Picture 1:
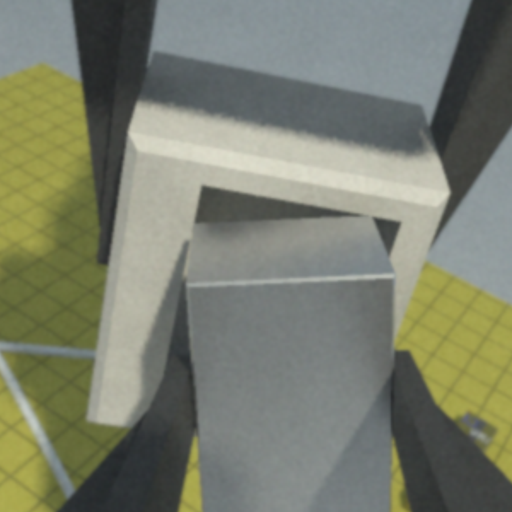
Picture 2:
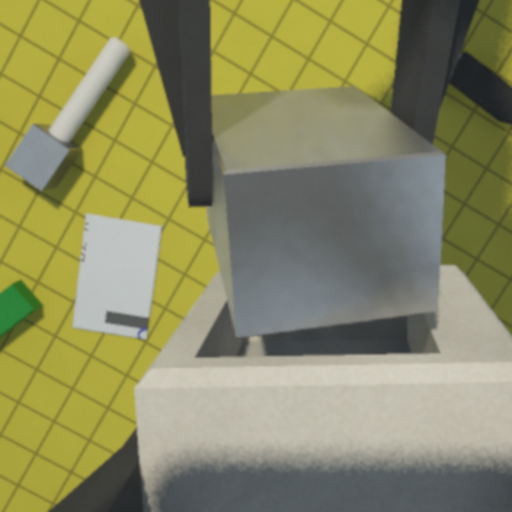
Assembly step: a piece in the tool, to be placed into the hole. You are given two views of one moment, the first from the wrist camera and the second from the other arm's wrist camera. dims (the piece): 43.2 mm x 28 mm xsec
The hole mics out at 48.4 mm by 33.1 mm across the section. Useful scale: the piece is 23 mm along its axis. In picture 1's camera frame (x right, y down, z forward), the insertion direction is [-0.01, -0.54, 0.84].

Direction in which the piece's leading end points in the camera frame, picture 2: [0.01, 0.91, 0.41]
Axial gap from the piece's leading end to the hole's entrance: 8 mm
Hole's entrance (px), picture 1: [271, 317]
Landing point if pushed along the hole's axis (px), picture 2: [308, 312]
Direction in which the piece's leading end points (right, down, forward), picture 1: [-0.06, -0.34, 0.94]
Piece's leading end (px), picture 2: [307, 261]
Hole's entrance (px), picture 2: [321, 308]
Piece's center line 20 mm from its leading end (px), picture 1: [293, 407]

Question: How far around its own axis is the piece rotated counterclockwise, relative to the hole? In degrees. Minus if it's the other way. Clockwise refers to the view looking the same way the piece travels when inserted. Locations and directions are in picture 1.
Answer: 14

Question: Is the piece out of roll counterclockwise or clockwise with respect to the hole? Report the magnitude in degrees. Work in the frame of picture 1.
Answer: Counterclockwise, 14 deg
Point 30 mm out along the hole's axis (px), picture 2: [317, 124]
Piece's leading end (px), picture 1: [286, 340]

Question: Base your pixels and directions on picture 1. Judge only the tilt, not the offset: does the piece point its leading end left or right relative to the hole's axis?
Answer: Left

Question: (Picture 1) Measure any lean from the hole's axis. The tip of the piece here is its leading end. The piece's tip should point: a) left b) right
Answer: b
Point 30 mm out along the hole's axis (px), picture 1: [270, 449]

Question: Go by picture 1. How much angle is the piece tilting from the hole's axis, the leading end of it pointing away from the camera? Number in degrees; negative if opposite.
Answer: 13

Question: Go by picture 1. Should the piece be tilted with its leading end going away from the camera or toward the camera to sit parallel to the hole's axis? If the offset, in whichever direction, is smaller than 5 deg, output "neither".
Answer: Toward

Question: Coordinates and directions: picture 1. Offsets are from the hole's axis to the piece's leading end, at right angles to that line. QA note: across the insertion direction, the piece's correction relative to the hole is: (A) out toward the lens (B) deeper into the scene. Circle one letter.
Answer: B

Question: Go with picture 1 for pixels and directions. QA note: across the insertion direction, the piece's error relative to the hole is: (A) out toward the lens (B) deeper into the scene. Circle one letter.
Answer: A

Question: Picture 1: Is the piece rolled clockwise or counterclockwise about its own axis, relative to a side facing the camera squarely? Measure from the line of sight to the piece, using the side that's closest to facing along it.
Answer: Clockwise
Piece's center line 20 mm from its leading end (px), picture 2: [303, 140]
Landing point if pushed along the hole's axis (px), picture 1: [285, 308]
